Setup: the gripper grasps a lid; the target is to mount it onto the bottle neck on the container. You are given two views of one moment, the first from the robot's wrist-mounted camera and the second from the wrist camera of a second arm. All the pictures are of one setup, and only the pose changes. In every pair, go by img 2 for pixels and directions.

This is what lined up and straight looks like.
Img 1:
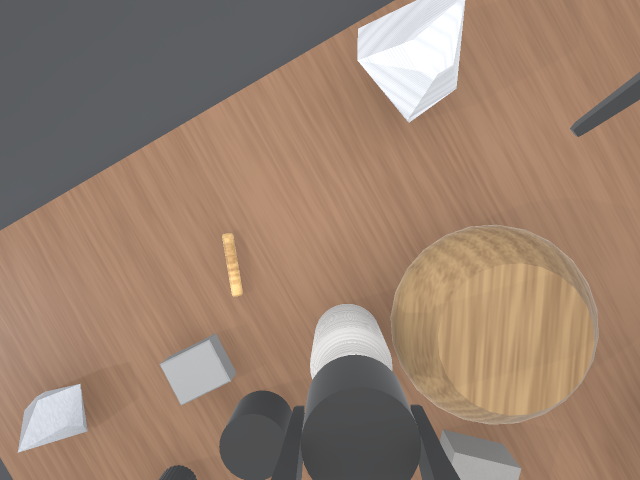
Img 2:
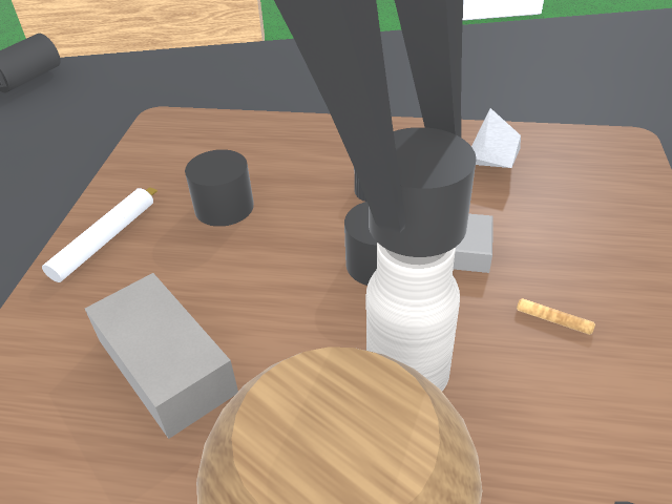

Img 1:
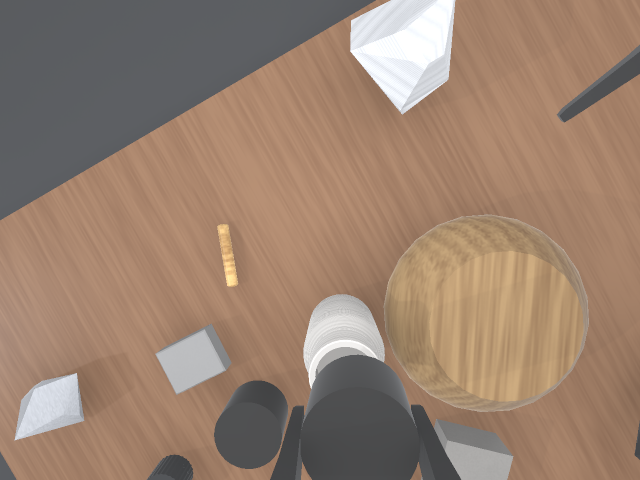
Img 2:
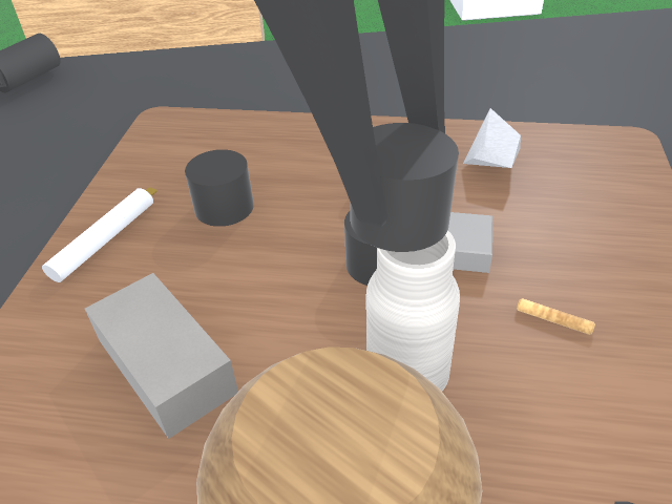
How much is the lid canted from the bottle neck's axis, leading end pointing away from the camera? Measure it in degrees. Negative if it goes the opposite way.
-2

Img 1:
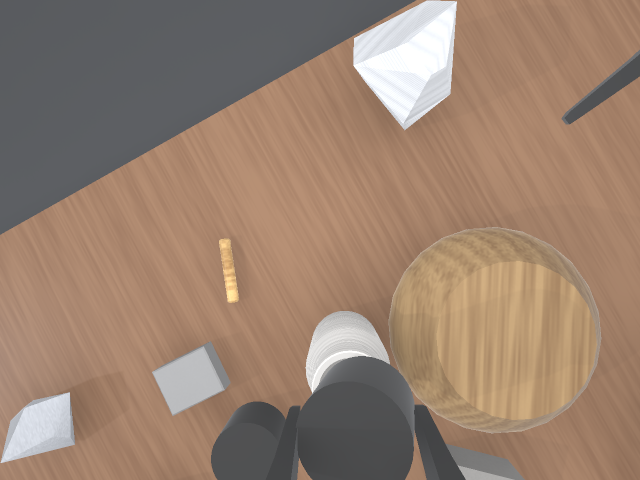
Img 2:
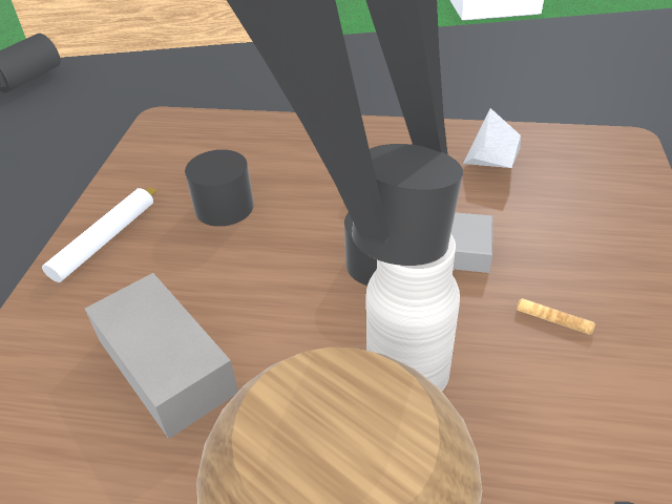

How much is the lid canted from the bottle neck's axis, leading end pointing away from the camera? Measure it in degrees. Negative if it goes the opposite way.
-10

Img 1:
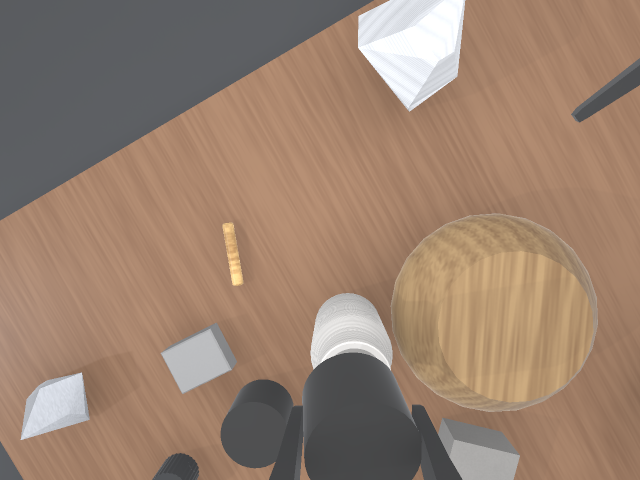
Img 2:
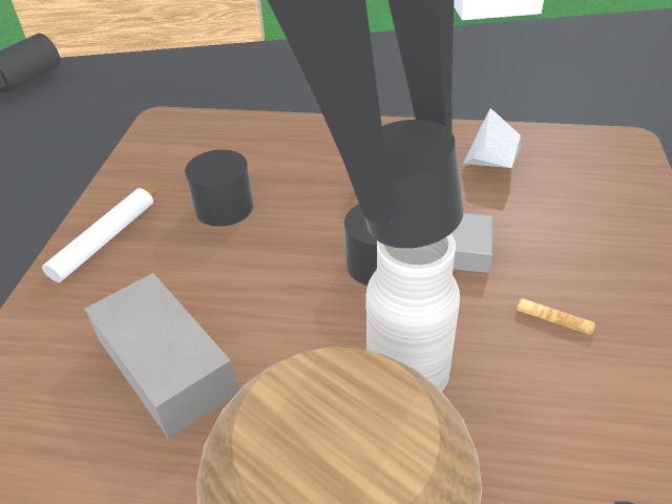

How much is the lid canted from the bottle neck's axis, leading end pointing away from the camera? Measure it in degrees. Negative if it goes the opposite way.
0
